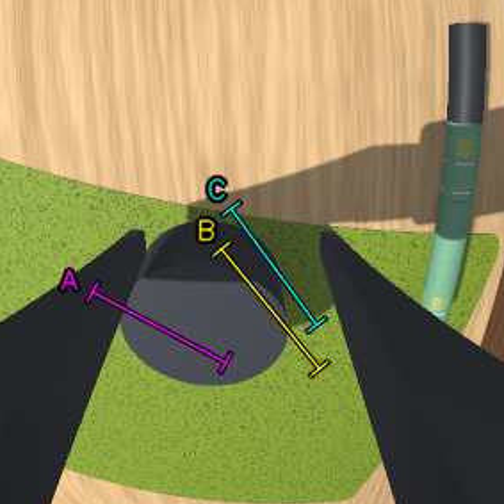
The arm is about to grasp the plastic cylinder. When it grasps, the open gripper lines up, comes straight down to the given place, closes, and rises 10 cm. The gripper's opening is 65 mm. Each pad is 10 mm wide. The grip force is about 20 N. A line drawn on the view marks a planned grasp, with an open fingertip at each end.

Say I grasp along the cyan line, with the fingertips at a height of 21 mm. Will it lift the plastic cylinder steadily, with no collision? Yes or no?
No
